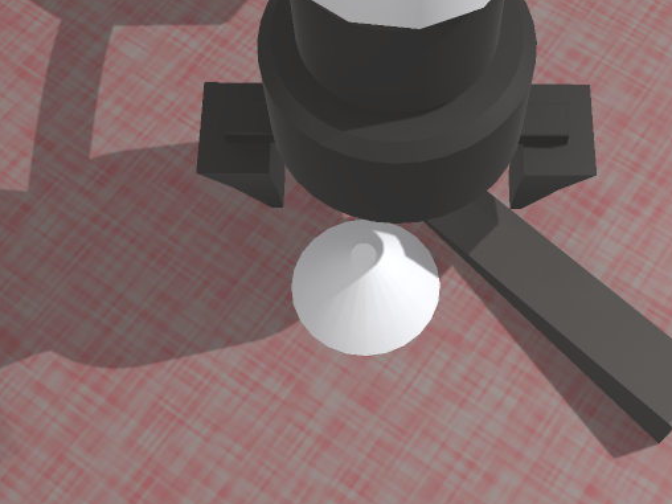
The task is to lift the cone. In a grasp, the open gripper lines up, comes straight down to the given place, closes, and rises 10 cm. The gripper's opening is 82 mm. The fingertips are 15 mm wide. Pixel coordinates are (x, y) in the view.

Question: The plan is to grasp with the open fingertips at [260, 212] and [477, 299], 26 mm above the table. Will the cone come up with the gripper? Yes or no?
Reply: No
